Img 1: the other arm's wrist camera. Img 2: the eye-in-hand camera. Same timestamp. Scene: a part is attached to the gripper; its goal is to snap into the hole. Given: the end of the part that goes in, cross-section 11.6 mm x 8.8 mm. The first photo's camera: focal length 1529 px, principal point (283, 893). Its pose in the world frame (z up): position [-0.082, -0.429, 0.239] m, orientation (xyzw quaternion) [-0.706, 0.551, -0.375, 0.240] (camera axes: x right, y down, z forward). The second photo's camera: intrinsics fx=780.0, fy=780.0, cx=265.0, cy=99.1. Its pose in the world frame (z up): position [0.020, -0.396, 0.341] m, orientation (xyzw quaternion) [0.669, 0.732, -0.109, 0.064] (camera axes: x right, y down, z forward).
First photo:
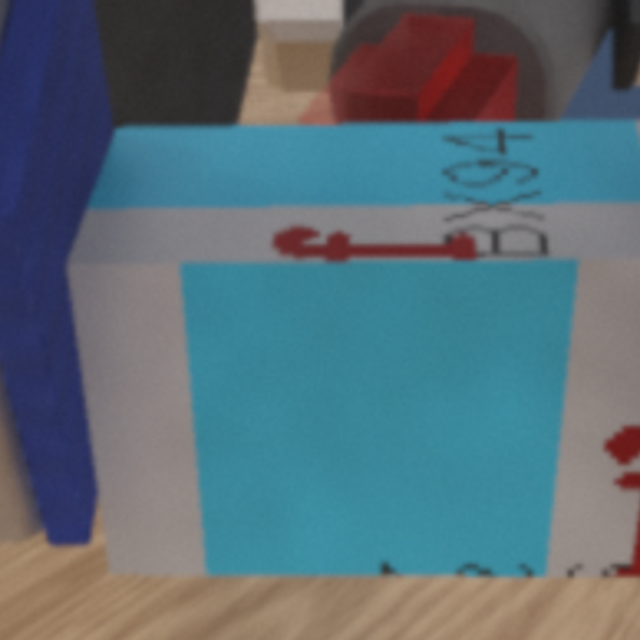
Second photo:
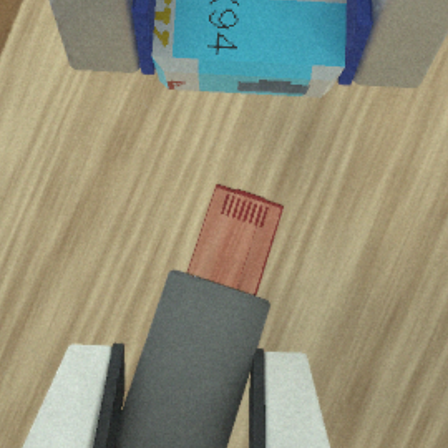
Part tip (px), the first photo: (380, 178)
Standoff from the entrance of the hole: 18.4 mm
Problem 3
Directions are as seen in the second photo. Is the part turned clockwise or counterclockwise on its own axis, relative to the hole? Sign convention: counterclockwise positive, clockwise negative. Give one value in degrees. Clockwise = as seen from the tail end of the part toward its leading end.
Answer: 0
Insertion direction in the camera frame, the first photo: [-0.06, 0.72, -0.69]
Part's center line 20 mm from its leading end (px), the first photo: (455, 73)
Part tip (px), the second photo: (249, 196)
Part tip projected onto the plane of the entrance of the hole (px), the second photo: (254, 88)
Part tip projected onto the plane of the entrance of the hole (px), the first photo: (375, 301)
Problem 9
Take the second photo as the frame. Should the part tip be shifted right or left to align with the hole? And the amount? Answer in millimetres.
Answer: 3.1 mm right
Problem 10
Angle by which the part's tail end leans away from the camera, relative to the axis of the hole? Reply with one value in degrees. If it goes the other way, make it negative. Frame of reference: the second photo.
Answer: -1
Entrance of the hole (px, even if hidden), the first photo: (322, 285)
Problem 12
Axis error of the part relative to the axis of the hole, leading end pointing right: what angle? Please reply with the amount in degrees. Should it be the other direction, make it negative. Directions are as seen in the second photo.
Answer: 15
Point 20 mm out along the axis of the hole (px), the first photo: (335, 154)
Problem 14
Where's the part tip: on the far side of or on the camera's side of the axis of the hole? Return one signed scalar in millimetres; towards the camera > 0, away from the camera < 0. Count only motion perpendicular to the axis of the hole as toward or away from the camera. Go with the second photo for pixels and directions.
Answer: -0.8
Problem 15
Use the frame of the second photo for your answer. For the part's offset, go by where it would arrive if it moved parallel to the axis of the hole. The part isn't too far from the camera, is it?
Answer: Yes, it is.
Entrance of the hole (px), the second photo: (272, 88)
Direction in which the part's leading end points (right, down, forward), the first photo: [-0.32, 0.70, -0.64]
